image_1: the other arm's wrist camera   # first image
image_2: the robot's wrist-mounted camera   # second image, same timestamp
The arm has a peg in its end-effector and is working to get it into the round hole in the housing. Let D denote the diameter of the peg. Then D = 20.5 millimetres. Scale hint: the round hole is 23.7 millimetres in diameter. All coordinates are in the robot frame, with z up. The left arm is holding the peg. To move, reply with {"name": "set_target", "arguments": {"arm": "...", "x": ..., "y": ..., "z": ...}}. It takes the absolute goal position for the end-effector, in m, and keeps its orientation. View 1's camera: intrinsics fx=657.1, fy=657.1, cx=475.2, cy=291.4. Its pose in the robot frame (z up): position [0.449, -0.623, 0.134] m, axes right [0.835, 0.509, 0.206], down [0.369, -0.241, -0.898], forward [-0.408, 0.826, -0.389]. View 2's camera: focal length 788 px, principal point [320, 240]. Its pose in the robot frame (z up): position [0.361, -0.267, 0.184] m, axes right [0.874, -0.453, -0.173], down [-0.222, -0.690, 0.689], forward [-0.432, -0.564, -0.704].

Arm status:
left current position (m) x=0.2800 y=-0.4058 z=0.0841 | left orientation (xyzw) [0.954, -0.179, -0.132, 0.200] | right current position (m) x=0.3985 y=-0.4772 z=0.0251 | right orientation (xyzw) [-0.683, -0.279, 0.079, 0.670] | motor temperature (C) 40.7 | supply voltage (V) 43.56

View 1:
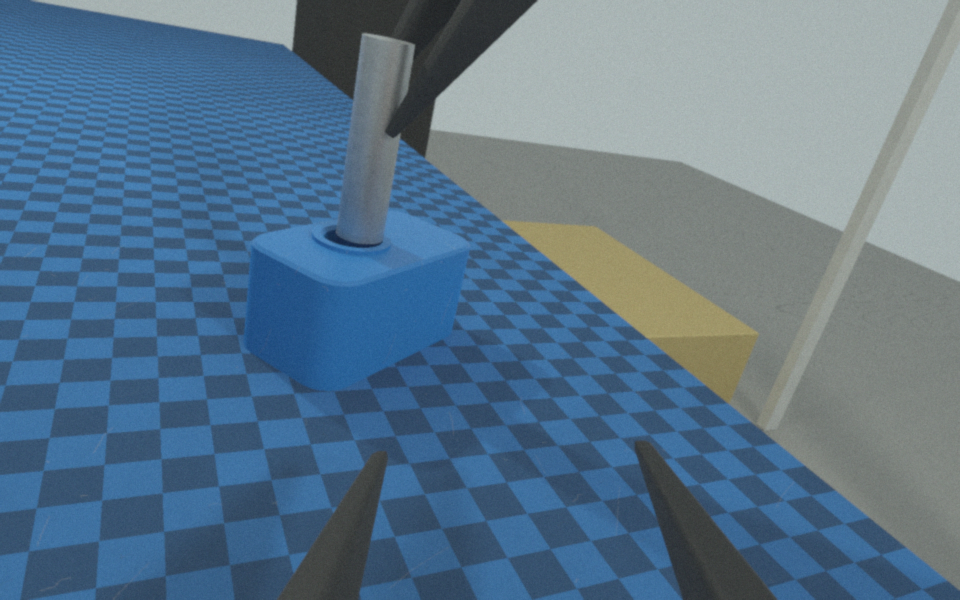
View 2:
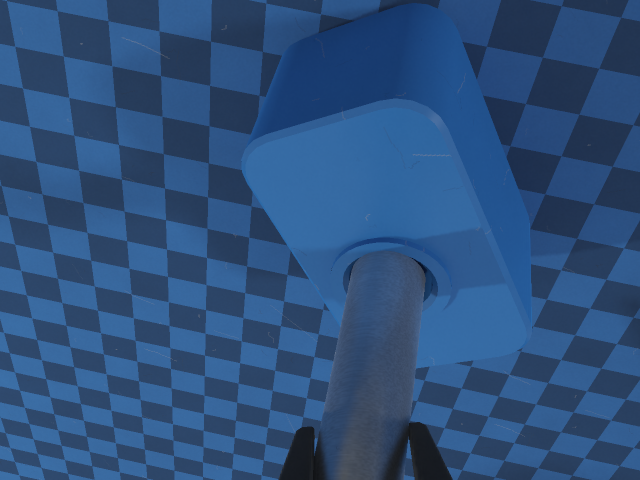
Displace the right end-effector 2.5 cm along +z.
{"name": "set_target", "arguments": {"arm": "right", "x": 0.3985, "y": -0.4772, "z": 0.0501}}
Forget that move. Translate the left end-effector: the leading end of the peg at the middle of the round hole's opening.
{"name": "set_target", "arguments": {"arm": "left", "x": 0.2788, "y": -0.4095, "z": 0.0839}}
